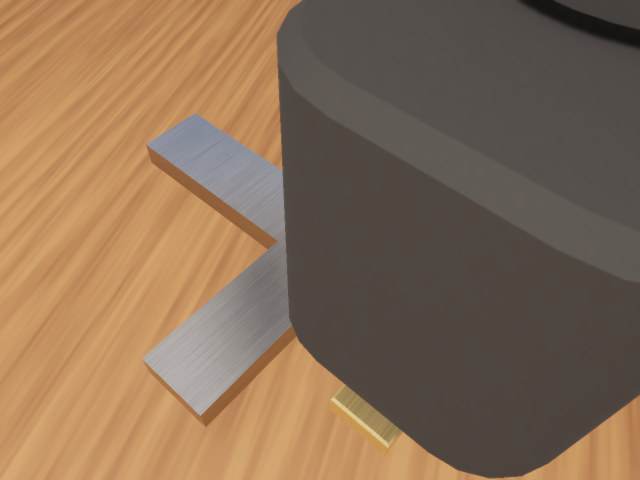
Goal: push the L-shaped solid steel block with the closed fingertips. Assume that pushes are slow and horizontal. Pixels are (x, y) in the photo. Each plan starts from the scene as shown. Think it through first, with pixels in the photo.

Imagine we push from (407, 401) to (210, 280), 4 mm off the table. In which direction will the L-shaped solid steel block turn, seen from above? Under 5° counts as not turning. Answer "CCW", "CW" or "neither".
Center of mass: (253, 239)
Looking along the push, its line passes 23 mm left of the center of mass.
Pushing on the left turns it clockwise.
Answer: CW

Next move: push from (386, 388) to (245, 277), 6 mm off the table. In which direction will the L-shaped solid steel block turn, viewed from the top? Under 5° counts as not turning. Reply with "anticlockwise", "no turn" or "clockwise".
Center of mass: (253, 239)
Looking along the push, its line passes 14 mm left of the center of mass.
Pushing on the left turns it clockwise.
Answer: clockwise
